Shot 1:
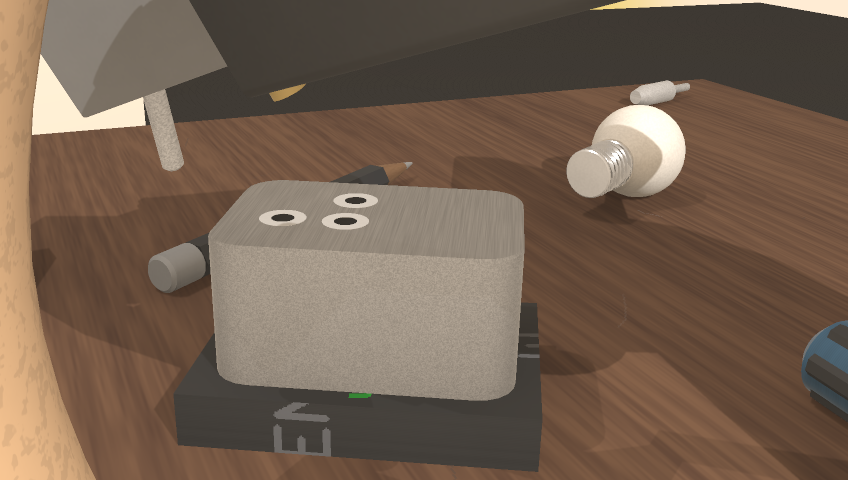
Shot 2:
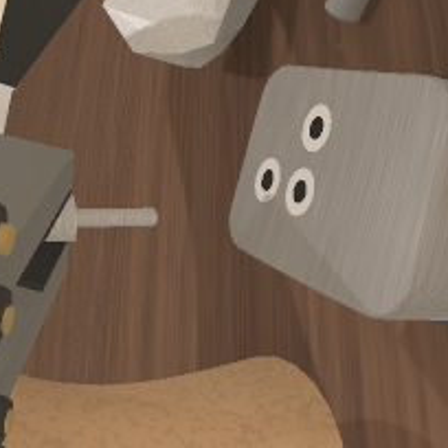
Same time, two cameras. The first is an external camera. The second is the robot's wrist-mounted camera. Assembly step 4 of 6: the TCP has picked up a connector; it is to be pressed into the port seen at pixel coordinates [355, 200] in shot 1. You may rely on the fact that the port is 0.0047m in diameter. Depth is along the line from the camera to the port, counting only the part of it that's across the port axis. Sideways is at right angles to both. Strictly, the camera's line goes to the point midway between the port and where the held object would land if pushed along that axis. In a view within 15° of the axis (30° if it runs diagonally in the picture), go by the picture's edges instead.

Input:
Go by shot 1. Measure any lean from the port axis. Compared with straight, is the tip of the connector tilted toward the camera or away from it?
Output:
The tip is tilted 14° away from the camera.
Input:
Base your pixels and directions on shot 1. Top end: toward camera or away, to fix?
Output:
away
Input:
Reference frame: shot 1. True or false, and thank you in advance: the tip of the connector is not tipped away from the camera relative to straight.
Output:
False
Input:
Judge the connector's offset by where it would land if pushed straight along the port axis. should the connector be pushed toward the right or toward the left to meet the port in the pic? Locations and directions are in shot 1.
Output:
toward the right
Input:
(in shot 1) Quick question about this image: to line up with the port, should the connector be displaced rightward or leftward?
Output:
It should be displaced rightward.
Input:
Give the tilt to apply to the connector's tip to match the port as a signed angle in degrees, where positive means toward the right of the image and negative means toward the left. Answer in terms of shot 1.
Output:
-8°
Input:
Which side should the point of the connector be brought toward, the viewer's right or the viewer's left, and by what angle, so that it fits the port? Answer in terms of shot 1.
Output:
The viewer's left, 8°
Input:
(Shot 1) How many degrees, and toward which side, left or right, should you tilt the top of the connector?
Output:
8 degrees, right
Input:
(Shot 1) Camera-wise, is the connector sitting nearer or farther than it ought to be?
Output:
nearer
